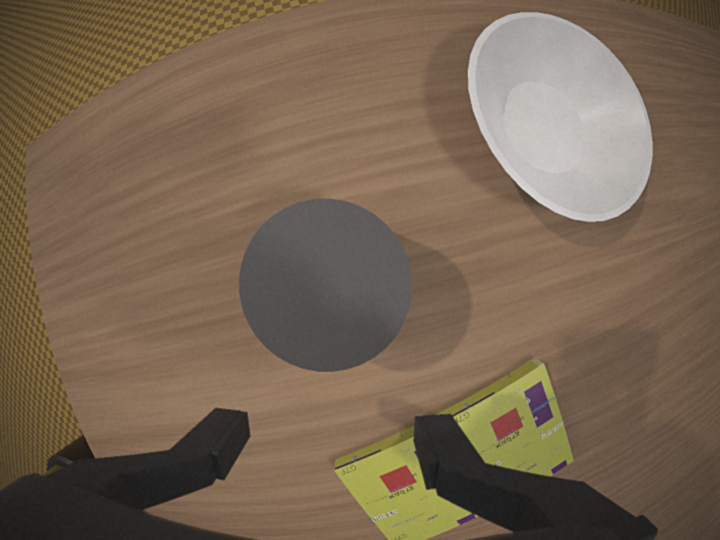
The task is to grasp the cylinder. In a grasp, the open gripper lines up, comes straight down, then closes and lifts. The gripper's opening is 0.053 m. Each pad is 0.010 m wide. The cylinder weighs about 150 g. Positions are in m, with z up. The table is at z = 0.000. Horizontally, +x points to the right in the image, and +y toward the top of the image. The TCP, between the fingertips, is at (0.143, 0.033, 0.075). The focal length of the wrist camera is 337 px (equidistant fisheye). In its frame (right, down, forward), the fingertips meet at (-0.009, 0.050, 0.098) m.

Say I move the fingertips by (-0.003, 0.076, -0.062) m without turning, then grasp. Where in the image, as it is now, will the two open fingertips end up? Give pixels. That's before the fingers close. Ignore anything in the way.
(279, 209) and (390, 208)

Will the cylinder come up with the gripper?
No
